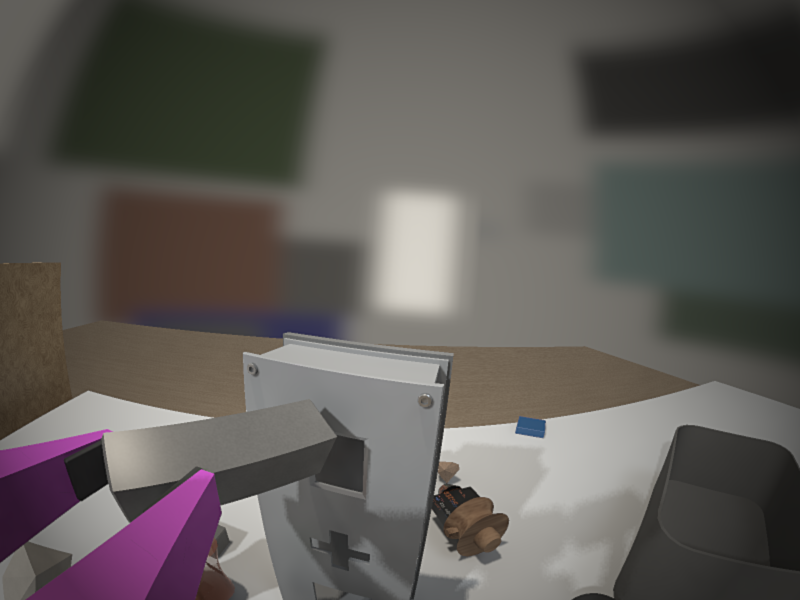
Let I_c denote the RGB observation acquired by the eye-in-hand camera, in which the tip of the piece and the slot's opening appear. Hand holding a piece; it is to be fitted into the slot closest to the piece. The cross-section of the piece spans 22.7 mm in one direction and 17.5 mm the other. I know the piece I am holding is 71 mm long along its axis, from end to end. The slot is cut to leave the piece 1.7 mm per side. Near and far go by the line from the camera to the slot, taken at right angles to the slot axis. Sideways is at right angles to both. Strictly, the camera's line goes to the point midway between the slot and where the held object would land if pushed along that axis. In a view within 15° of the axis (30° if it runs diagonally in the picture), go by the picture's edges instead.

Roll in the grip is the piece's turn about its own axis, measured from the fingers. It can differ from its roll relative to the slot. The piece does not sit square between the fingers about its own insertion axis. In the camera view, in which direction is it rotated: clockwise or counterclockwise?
Clockwise
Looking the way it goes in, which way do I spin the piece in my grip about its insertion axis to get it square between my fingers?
Counterclockwise
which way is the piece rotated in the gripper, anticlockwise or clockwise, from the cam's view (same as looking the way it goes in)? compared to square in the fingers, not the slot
clockwise
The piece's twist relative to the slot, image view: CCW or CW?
CW
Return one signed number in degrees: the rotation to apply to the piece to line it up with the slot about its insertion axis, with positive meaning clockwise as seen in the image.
-26
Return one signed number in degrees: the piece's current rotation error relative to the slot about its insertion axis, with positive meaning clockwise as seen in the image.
26
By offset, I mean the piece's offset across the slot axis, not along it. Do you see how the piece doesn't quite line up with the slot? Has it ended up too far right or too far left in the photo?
It's ended up too far left.
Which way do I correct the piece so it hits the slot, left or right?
right
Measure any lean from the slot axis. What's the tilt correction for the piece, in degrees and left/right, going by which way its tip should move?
26° left
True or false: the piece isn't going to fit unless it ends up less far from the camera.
False
